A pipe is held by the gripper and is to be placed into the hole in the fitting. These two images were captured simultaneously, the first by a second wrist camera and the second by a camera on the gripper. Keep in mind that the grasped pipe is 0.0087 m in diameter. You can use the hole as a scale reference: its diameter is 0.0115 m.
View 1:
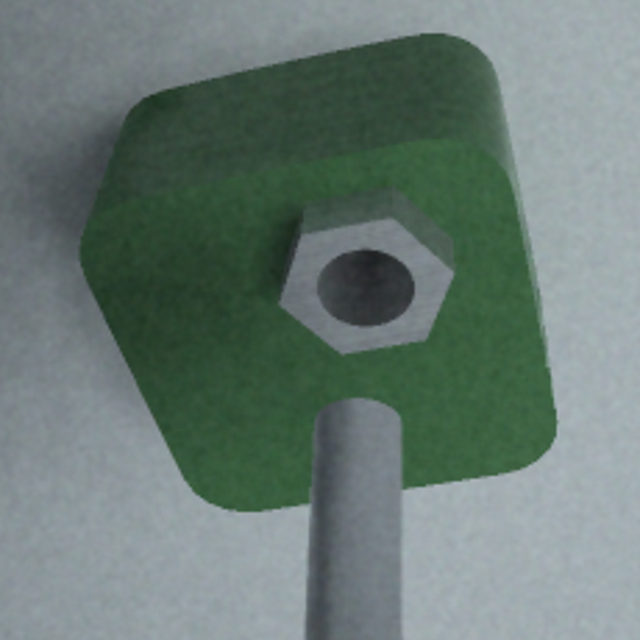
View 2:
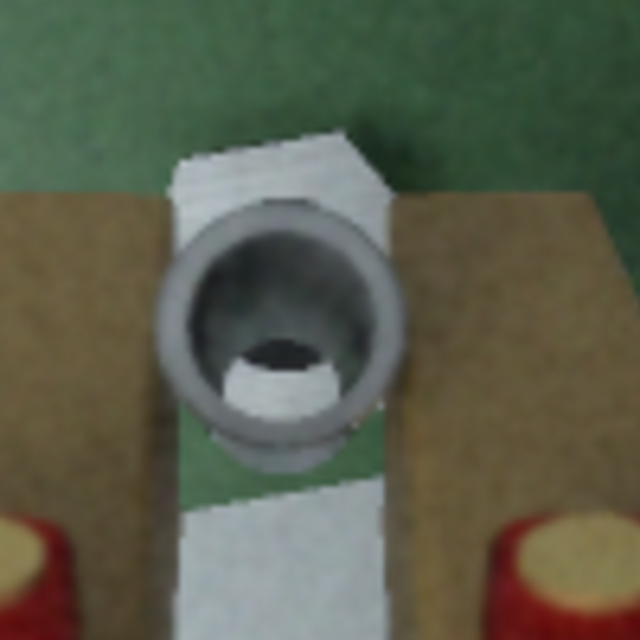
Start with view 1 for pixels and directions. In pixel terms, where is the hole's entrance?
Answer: x=365, y=289
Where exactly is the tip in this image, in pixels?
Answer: x=358, y=425
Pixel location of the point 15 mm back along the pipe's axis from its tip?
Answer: x=355, y=556
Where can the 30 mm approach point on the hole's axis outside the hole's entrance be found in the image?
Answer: x=359, y=473
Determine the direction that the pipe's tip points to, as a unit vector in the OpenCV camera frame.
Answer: [-0.01, -0.83, 0.56]
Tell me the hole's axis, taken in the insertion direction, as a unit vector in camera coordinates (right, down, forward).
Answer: [-0.02, -0.74, 0.68]
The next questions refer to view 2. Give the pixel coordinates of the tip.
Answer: x=281, y=397
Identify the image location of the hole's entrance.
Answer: x=285, y=284
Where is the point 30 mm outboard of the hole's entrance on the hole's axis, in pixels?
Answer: x=283, y=323
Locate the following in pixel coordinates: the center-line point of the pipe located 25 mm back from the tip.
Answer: x=281, y=375
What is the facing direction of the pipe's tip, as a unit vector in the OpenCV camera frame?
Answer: [0.00, 0.23, 0.97]
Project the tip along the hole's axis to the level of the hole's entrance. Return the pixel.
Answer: x=283, y=350
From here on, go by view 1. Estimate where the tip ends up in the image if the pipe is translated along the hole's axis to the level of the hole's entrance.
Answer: x=364, y=259
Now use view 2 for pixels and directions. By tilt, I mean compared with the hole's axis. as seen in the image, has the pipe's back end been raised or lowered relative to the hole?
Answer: it's been raised.
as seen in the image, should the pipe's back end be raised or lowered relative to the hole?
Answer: it should be lowered.
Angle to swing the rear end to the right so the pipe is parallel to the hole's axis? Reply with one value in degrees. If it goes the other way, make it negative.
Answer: 0
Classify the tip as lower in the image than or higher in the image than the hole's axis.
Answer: lower
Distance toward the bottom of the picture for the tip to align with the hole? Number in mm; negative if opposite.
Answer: -4.3
